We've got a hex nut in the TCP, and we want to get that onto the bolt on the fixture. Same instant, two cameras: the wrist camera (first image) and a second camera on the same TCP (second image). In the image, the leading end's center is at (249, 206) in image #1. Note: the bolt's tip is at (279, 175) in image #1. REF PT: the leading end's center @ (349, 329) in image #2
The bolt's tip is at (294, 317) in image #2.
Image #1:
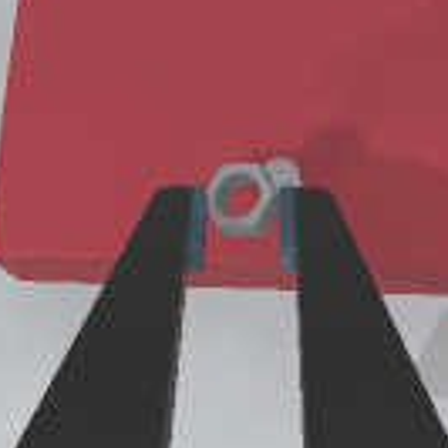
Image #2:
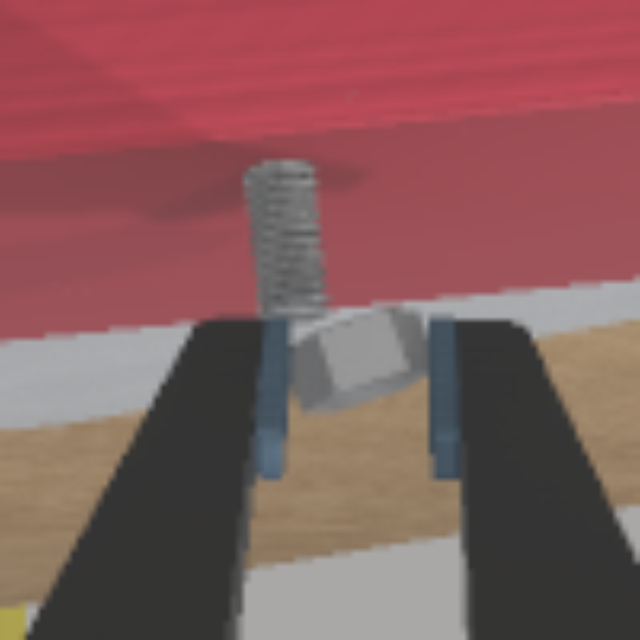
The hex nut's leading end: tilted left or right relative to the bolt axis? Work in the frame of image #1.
Right
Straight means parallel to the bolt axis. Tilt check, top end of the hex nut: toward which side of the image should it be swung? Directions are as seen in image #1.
Right
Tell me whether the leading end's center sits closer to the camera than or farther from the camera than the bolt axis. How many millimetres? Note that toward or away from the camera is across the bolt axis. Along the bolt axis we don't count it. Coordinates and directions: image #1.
Closer, 4.0 mm
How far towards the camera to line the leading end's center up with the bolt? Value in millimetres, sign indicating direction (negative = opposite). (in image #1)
-4.0
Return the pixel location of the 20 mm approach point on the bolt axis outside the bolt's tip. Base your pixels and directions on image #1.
(265, 126)
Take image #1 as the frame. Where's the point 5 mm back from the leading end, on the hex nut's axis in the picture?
(237, 195)
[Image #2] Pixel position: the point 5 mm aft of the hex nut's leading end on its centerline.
(369, 390)
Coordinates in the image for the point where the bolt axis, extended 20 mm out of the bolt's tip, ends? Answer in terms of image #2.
(320, 566)
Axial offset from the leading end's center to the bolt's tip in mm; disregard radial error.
2.5 mm
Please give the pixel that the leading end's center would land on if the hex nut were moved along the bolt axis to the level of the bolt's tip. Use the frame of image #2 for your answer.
(346, 297)
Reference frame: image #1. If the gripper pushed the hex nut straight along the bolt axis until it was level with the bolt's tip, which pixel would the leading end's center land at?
(251, 211)
